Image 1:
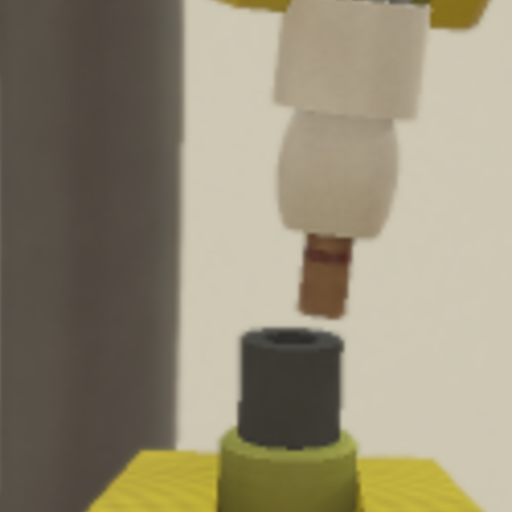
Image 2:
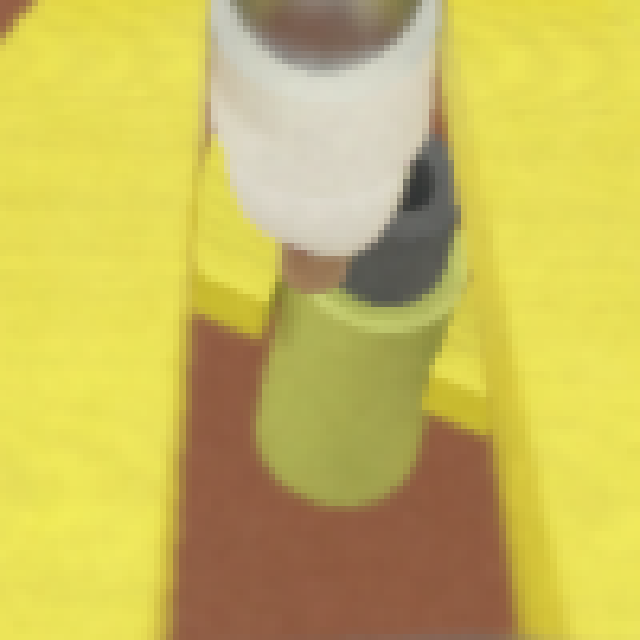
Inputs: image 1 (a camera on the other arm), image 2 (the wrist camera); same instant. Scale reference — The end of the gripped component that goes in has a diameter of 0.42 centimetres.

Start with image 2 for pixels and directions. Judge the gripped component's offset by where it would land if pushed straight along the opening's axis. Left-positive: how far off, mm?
4.1 mm

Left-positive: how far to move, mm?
-4.1 mm

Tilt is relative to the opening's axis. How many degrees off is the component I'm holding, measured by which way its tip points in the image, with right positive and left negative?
5°

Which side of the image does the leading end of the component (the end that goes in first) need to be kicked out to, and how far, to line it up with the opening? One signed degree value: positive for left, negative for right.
5°

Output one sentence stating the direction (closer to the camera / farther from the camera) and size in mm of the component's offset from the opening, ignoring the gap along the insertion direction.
The component is 8.0 mm closer to the camera.

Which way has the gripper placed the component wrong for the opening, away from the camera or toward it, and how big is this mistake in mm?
Toward the camera, 8.0 mm.
